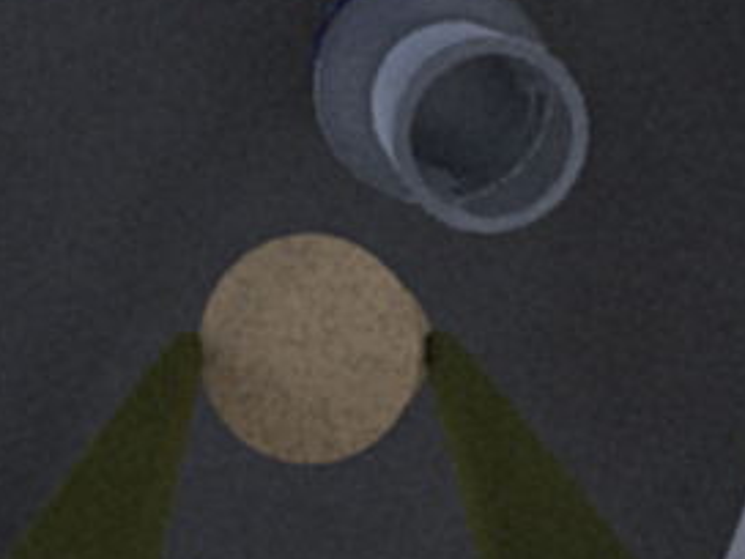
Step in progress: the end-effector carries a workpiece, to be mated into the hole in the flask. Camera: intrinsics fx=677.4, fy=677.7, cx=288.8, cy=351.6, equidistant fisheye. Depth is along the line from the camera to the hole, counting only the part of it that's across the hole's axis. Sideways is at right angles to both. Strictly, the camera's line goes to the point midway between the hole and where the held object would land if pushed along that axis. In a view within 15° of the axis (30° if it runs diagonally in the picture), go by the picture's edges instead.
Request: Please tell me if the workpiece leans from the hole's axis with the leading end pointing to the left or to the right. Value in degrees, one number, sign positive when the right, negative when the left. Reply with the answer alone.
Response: 3
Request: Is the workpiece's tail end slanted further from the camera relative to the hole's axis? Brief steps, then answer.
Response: Leading end at [355, 346]
20 mm back along its center line: [323, 348]
If it were straight, that would be at [365, 418]
The difference has a component of 68.3 px nearer to the camera
At about 6.1 px/mm, that's 68.3 / 6.1 = 11.2 mm
Its tail end leans asin(11.2 / 20) = 34° that way, so its leading end points further from the camera
Answer: No
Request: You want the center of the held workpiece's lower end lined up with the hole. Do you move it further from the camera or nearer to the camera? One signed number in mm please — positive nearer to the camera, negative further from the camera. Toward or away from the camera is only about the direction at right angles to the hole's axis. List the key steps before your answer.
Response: Leading end at [355, 346], hole at [494, 137]
Gap along the axis ≈ 8.1 mm
Pushed straight in, it lands at [352, 323]
Its miss has a component of 113.5 px further from the camera
Scale that way ≈ 5.52 px/mm
Offset = 113.5 / 5.52 = 20.6 mm
Answer: 20.6
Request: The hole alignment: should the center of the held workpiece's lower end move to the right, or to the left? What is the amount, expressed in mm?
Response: Right, 34.8 mm
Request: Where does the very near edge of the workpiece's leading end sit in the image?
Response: [329, 276]
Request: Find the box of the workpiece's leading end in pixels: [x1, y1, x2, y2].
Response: [283, 270, 431, 422]
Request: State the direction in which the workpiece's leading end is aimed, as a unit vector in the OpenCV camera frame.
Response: [0.31, -0.02, 0.95]
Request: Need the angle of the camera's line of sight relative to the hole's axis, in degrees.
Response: 20 degrees
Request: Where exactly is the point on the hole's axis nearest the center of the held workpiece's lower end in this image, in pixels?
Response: [508, 150]
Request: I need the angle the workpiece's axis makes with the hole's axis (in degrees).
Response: 34 degrees
